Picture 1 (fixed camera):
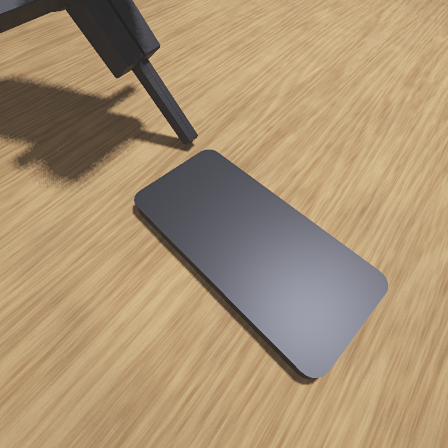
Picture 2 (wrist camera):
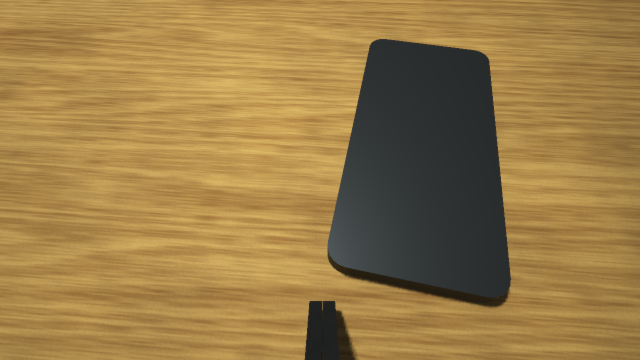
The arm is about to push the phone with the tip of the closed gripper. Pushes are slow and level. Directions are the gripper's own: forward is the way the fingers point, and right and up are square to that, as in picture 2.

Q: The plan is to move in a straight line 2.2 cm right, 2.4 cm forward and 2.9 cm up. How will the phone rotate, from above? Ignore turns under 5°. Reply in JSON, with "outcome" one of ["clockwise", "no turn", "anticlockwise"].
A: {"outcome": "no turn"}
